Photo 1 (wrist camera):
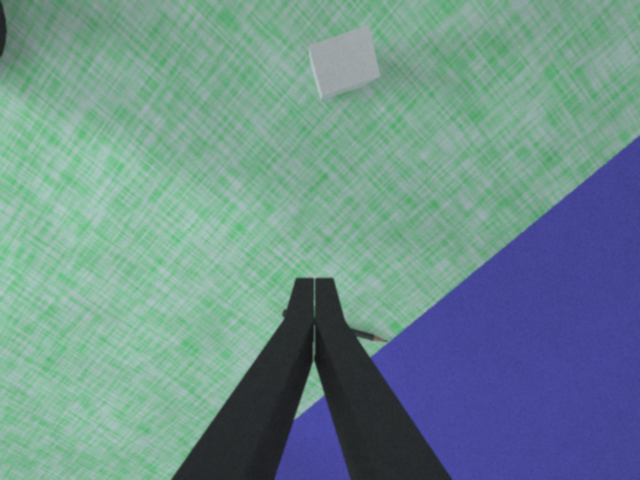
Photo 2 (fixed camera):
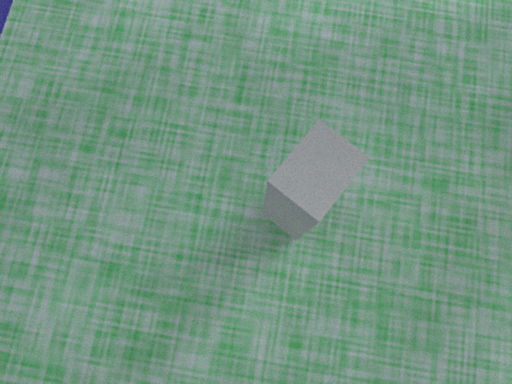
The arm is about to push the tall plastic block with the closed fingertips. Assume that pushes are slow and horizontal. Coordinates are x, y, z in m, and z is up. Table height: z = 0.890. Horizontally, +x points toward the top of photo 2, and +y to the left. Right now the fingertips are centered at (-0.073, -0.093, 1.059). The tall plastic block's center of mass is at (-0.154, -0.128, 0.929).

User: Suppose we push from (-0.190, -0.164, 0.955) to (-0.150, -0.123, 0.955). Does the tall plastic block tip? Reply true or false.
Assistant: true
